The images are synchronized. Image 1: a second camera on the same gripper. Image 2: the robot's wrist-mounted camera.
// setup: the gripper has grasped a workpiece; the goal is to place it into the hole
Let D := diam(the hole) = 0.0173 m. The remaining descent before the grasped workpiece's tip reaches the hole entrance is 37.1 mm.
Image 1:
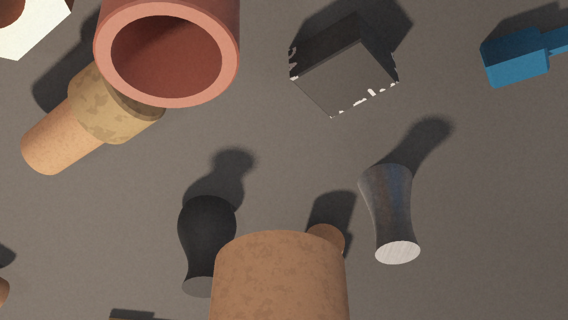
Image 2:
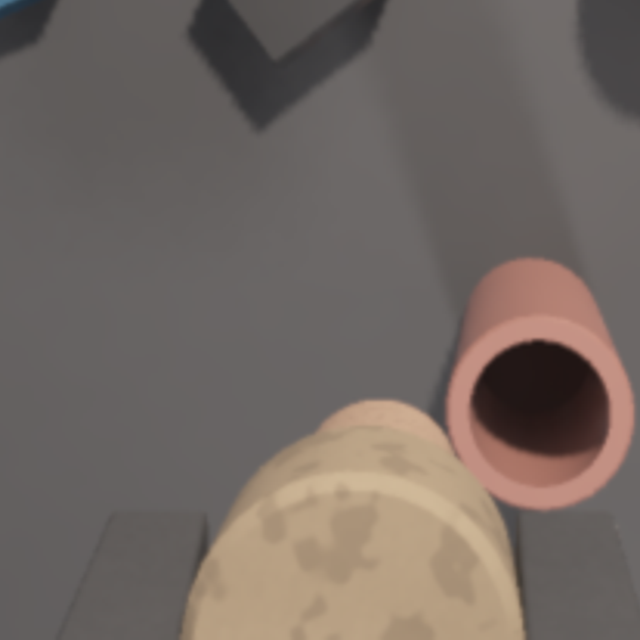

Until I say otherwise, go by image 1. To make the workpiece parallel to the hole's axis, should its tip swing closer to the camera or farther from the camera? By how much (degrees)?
0°

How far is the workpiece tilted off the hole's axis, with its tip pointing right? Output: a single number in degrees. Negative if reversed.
3

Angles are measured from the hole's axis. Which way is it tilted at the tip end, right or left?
right

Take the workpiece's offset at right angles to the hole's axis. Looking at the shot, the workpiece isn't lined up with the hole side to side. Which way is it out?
Right

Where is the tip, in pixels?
(279, 265)

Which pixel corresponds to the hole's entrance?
(167, 59)

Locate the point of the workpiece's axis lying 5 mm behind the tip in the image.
(279, 303)

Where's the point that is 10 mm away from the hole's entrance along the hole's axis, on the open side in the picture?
(162, 105)

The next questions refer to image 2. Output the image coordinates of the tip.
(378, 484)

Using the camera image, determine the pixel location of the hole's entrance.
(539, 412)

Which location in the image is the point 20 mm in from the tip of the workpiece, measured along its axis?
(369, 545)

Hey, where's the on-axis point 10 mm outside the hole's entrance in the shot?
(541, 430)

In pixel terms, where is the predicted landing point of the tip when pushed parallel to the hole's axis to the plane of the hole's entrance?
(404, 407)

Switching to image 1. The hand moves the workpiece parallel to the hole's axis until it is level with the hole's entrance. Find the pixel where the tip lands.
(271, 59)
